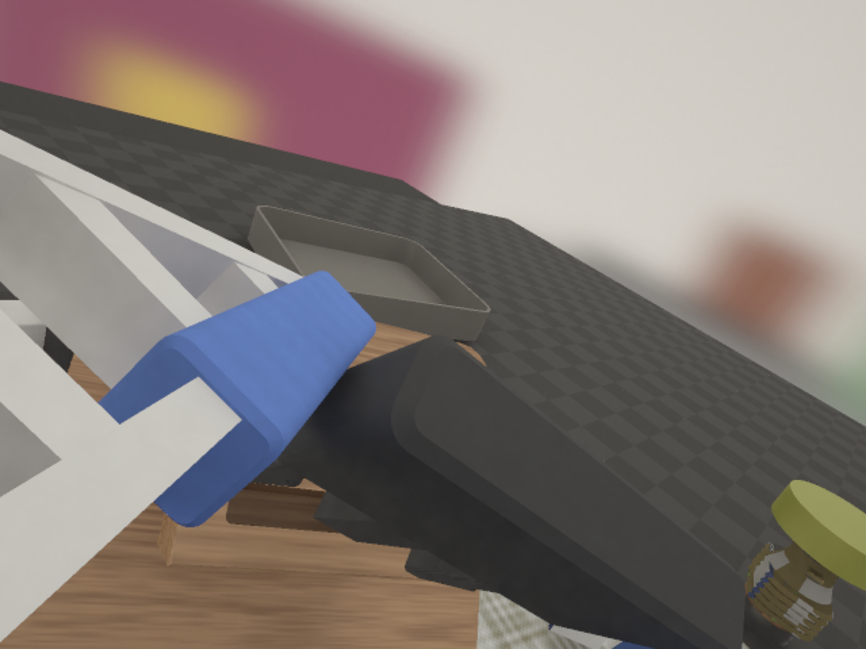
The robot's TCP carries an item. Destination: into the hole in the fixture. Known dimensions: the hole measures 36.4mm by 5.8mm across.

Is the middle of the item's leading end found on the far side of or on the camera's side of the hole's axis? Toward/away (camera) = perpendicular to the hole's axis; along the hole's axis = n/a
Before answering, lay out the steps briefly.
Leading end at [341, 510], hole at [349, 514]
Gap along the axis ≈ 11.0 mm
Pushed straight in, it lands at [319, 510]
Its miss has a component of 30.5 px towards the camera
Scale that way ≈ 6.3 px/mm
Offset = 30.5 / 6.3 = 4.8 mm
=> camera's side
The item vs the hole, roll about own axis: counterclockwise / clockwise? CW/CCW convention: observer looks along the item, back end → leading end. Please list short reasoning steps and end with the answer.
Across its leading end, its midline runs from [332, 529] to [350, 492]
Matched to the hole, that would run from [338, 531] to [344, 489]
So it's rolled about 20° clockwise
=> clockwise
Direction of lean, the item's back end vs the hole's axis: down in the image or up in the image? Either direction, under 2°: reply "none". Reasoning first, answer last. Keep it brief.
Leading end at [341, 510]
30 mm back along its center line: [491, 515]
If it were straight, that would be at [445, 510]
The difference has a component of 5.2 px down in the image
At about 11.61 px/mm, that's 5.2 / 11.61 = 0.4 mm
Its back end leans asin(0.4 / 30) = 1° that way, so its leading end points up in the image
=> none
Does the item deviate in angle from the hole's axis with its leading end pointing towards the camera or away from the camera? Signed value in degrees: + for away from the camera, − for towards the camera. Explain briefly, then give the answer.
Leading end at [341, 510]
30 mm back along its center line: [491, 515]
If it were straight, that would be at [445, 510]
The difference has a component of 47.9 px away from the camera
At about 9.51 px/mm, that's 47.9 / 9.51 = 5.0 mm
Its back end leans asin(5.0 / 30) = 10° that way, so its leading end points towards the camera
=> -10
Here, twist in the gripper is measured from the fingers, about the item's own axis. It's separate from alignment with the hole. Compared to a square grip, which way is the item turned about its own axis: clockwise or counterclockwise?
counterclockwise
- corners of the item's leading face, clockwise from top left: [251, 432], [435, 543], [421, 579], [228, 470]
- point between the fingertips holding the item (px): [492, 501]
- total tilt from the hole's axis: 10°
